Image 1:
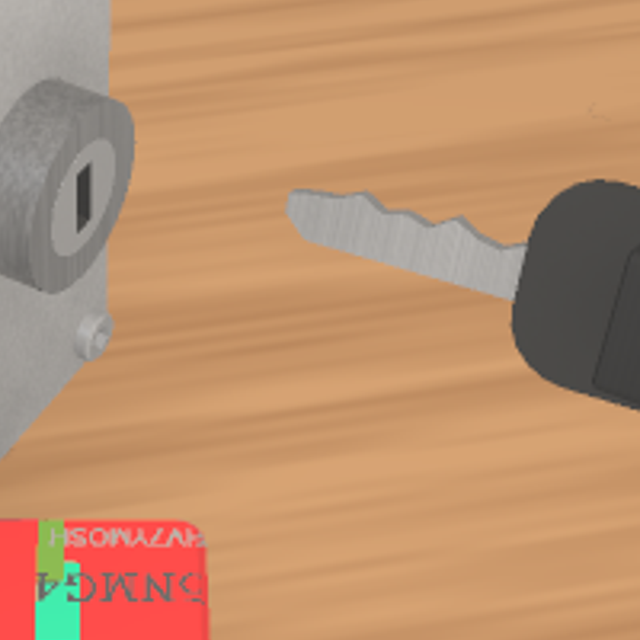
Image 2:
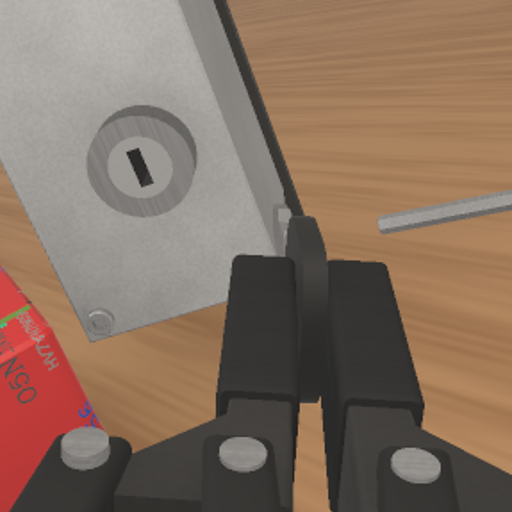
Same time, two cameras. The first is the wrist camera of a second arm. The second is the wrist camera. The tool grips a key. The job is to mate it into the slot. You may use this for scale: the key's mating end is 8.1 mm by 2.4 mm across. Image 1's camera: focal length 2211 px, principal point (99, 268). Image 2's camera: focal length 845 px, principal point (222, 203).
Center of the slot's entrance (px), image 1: (83, 197)
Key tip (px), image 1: (290, 200)
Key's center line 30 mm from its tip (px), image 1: (526, 267)
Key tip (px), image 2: (279, 209)
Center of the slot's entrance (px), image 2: (140, 167)
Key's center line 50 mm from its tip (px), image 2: (308, 331)
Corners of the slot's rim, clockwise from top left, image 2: (125, 152), (138, 147), (154, 183), (141, 187)
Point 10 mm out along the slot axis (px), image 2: (133, 184)
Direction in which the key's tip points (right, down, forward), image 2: [-0.02, -0.34, 0.94]
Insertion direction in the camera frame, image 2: [0.05, -0.39, 0.92]
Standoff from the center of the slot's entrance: 13.5 mm
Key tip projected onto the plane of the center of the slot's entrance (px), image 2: (278, 184)
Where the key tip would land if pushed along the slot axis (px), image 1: (194, 164)
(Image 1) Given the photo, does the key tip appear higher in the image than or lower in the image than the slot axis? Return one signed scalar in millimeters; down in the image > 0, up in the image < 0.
-8.3
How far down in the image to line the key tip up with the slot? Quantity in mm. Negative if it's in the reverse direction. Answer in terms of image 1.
8.3
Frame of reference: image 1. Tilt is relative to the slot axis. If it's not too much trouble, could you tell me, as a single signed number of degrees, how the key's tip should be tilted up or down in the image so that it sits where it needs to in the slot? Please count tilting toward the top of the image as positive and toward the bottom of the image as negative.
+4°
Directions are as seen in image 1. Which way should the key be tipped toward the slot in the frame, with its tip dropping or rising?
rising
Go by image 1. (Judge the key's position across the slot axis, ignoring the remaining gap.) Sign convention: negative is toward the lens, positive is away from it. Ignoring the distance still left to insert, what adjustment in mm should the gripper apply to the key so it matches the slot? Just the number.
-28.8
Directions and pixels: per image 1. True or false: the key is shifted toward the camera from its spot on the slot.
False
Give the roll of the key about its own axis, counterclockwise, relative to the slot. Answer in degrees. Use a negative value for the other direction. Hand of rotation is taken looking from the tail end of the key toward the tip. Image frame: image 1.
-22
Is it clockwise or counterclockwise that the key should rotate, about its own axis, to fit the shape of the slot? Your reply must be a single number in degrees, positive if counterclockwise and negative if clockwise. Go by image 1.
22
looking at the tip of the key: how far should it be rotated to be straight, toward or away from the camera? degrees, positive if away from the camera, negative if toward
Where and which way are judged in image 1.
+3°
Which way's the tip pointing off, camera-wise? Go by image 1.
Toward the camera.
